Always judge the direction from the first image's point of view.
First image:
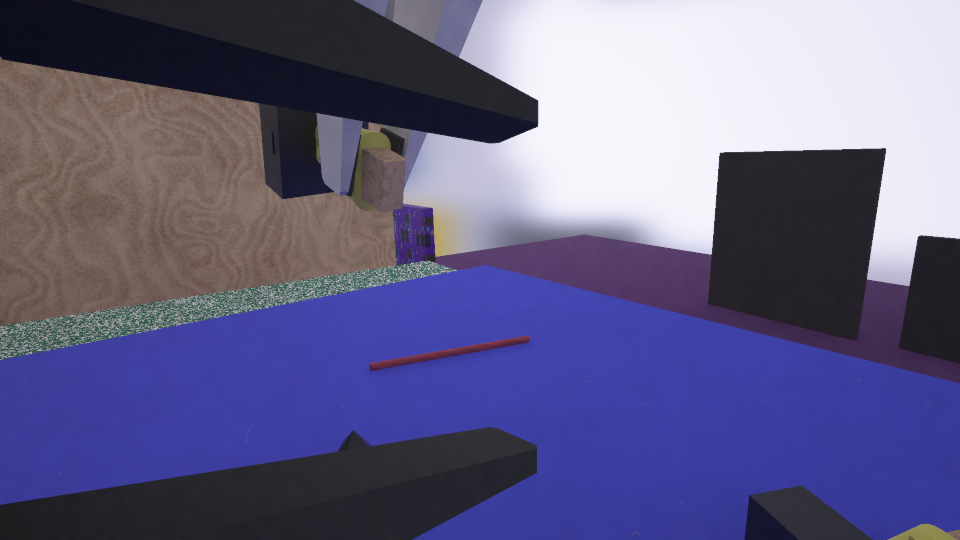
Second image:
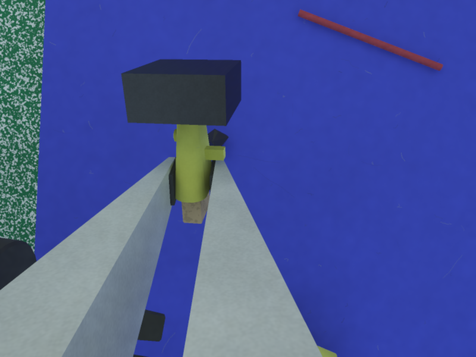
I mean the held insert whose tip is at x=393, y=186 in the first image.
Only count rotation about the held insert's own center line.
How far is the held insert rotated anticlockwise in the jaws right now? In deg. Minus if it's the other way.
8.5
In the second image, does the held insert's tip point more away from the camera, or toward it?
Away
